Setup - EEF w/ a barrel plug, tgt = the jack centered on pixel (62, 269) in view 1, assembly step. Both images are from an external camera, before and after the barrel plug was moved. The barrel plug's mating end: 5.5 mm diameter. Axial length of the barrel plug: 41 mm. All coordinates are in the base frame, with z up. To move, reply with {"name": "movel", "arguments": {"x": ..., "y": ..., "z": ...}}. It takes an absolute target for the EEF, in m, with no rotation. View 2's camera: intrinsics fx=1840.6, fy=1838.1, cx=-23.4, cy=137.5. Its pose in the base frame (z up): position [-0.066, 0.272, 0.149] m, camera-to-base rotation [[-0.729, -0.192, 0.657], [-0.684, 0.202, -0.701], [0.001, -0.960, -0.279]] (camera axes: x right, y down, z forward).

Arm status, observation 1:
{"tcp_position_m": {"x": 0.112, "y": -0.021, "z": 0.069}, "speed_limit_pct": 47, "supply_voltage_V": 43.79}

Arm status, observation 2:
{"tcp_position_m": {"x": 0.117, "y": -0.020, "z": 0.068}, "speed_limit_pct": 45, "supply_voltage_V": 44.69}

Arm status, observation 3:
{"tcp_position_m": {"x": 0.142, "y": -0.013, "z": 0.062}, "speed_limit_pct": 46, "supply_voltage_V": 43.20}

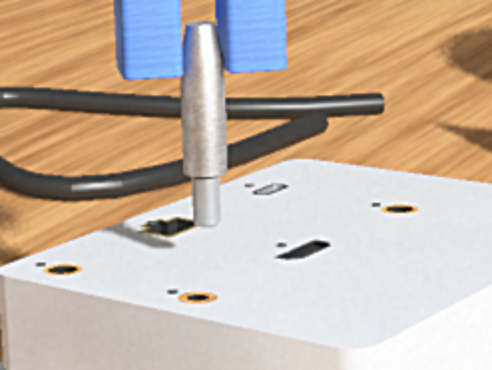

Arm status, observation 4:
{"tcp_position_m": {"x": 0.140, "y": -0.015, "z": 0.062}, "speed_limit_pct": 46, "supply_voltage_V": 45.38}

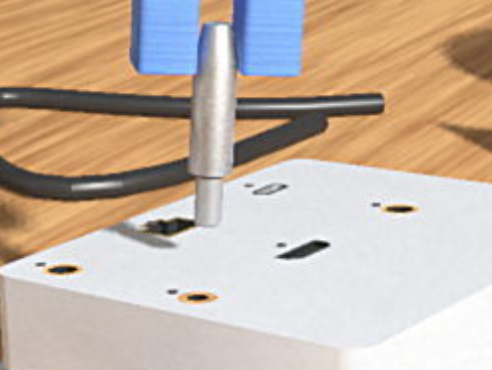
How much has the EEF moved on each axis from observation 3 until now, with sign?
{"x": -0.002, "y": -0.002, "z": 0.000}

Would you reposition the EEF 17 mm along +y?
{"name": "movel", "arguments": {"x": 0.140, "y": 0.002, "z": 0.062}}
